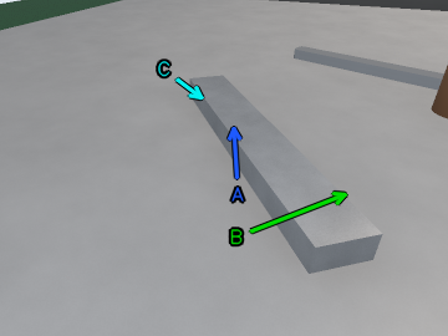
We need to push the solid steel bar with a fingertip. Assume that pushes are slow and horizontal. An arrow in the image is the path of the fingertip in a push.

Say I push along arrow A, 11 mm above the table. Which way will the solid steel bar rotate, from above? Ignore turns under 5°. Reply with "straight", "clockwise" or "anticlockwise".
straight
